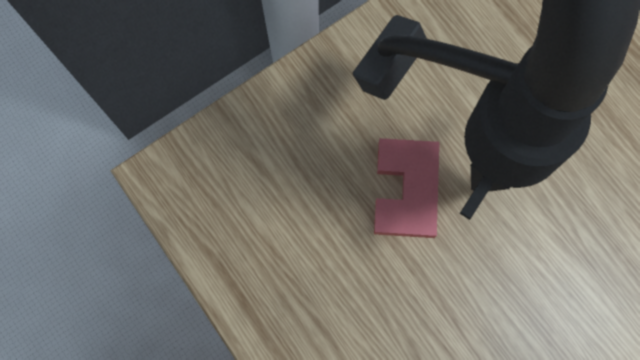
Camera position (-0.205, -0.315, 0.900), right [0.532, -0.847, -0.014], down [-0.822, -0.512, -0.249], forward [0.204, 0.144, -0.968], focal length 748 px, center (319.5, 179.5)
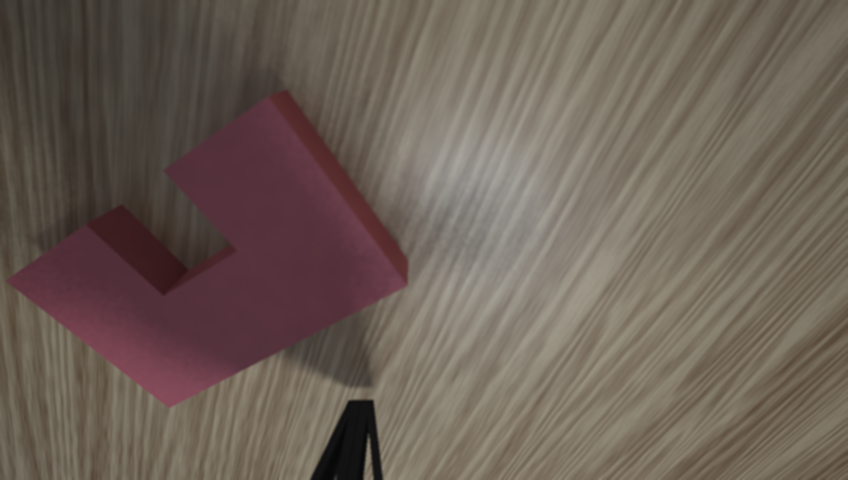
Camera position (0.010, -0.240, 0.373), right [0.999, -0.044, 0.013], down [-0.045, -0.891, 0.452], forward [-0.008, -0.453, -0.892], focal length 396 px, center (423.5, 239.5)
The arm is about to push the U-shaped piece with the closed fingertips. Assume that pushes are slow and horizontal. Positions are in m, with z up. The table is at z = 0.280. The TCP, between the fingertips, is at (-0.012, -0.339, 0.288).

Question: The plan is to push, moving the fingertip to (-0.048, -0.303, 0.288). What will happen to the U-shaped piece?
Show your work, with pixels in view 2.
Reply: The push goes from (361, 406) to (213, 317).
In view 2, it goes mostly left.
The center of mass is at (225, 276).
The push's line passes below the center of mass.
Pushing left, below the center of mass, turns it clockwise.
Answer: It slides, and turns clockwise by about 20° (seen from above).

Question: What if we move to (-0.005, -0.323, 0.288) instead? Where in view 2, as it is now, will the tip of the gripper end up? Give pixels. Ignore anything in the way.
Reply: (380, 366)

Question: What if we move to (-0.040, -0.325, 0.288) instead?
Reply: (261, 375)

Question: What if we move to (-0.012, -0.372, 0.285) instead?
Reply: (373, 465)

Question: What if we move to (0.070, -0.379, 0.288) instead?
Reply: (611, 475)
